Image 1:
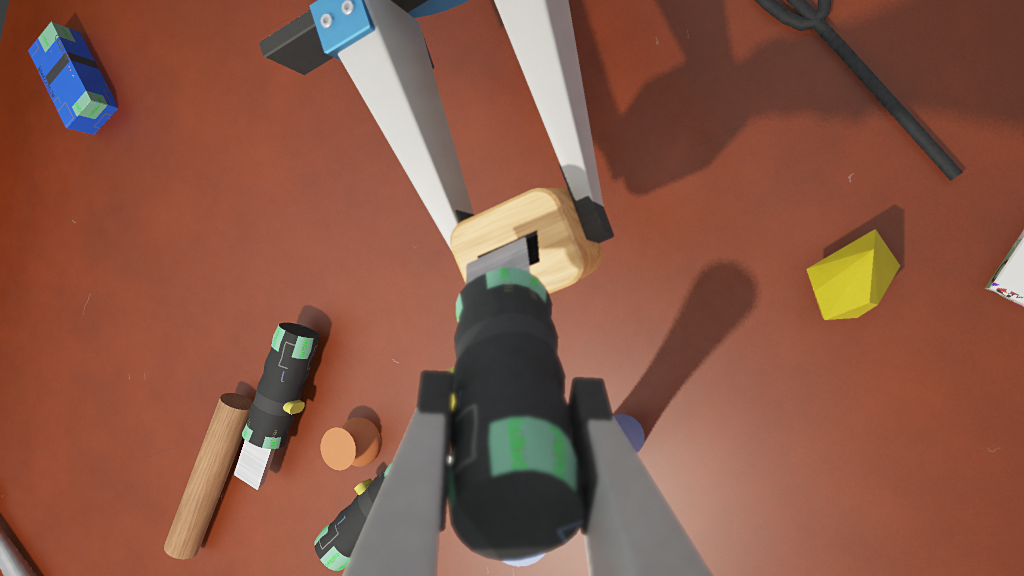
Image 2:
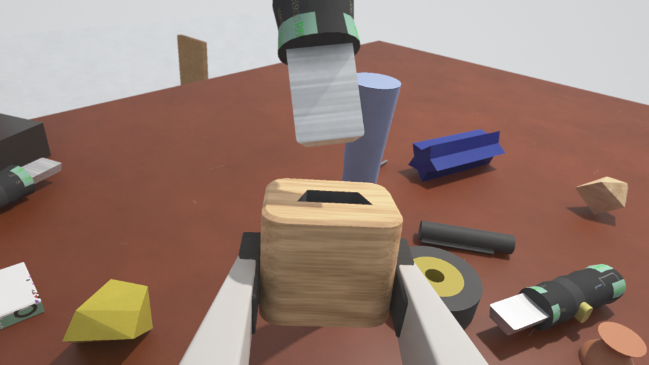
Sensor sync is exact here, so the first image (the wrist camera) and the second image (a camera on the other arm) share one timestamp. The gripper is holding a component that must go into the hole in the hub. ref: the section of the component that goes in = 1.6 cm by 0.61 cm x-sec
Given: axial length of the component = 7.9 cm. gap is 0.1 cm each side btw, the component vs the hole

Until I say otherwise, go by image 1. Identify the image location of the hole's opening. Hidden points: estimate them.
(512, 257)

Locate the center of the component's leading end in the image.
(501, 259)

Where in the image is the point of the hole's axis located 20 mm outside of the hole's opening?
(485, 265)

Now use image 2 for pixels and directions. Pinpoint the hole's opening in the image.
(334, 196)

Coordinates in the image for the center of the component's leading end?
(330, 142)

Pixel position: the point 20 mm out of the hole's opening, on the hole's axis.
(341, 118)

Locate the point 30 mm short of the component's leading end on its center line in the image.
(315, 24)

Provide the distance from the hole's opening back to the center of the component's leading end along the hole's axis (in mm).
14.2 mm

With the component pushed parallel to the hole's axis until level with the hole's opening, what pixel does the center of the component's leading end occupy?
(325, 196)

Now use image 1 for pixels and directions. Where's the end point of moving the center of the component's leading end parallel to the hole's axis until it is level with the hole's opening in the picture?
(518, 254)

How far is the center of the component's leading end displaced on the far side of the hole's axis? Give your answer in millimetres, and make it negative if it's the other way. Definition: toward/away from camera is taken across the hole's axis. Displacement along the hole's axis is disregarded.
-2.1

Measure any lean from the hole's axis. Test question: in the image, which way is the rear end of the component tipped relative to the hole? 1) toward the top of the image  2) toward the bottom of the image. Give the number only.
2

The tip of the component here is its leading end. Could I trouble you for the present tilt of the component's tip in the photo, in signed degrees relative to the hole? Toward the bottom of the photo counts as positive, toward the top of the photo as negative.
-27°

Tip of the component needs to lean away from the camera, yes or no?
No

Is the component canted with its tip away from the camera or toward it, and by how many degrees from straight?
Tip away from the camera, 13°
